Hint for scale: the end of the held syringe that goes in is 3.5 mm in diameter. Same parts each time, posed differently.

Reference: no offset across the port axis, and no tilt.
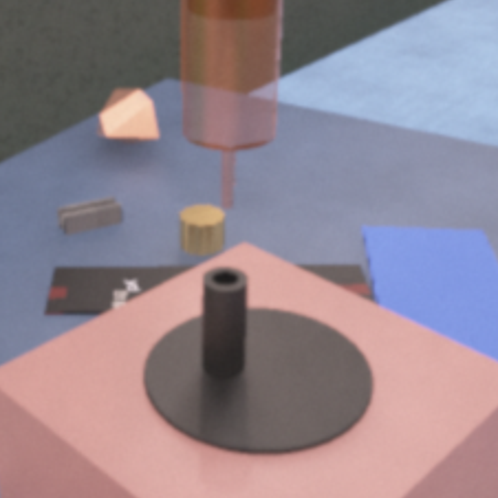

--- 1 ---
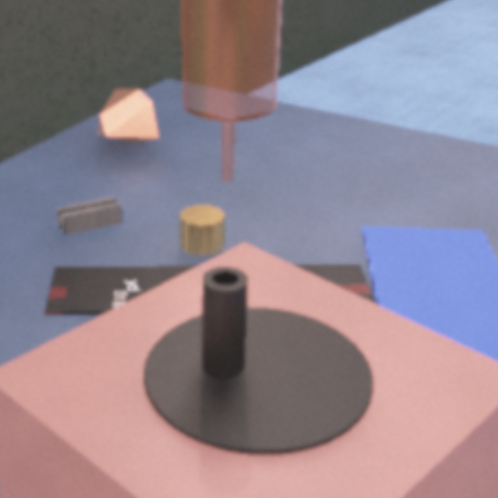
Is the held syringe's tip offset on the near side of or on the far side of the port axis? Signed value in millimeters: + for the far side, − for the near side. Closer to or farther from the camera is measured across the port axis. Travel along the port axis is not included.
+1.4
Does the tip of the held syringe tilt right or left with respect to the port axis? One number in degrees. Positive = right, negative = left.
0

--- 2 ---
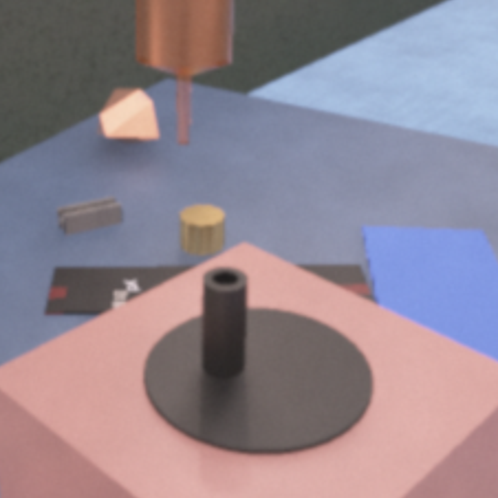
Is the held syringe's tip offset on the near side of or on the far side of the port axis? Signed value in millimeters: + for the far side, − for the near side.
+2.0
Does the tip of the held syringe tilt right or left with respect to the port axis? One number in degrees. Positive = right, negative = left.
0

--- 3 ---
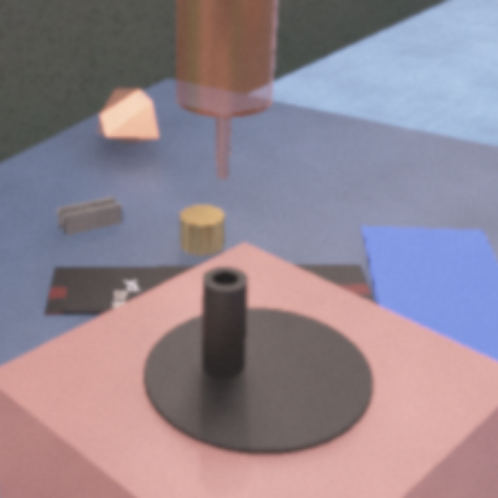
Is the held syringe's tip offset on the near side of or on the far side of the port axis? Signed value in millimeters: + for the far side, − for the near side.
-0.6
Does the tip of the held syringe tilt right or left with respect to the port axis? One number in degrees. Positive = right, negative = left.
0

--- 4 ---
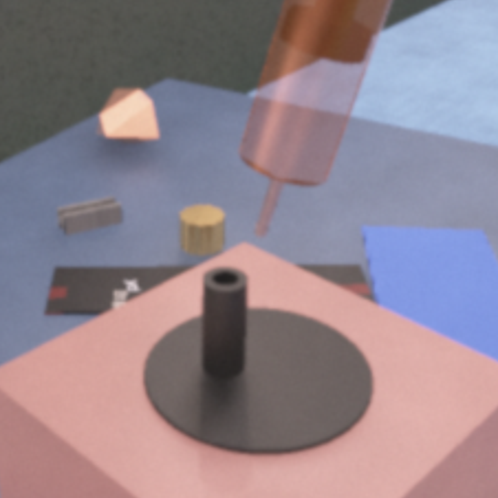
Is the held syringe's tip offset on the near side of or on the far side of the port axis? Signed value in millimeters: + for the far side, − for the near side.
-2.0
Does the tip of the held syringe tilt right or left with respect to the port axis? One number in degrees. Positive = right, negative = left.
-14

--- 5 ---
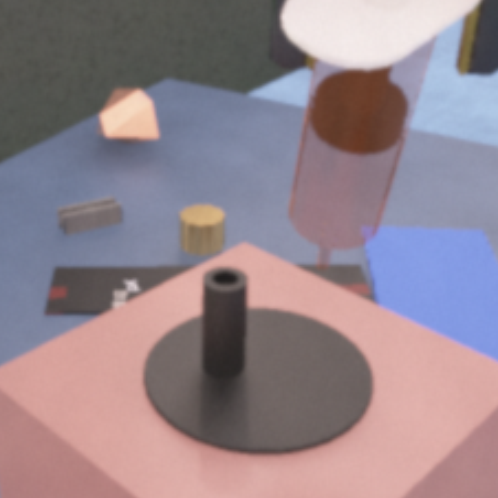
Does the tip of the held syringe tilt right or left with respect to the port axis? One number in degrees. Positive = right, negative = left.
-4

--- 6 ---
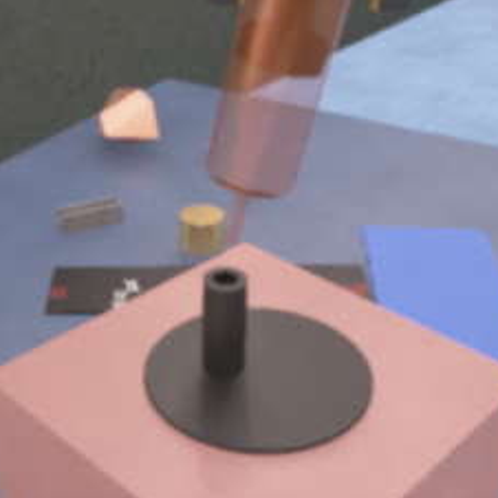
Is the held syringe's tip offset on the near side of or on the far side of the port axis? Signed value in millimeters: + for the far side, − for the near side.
-0.5
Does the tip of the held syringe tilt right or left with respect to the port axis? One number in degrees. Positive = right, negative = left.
-12
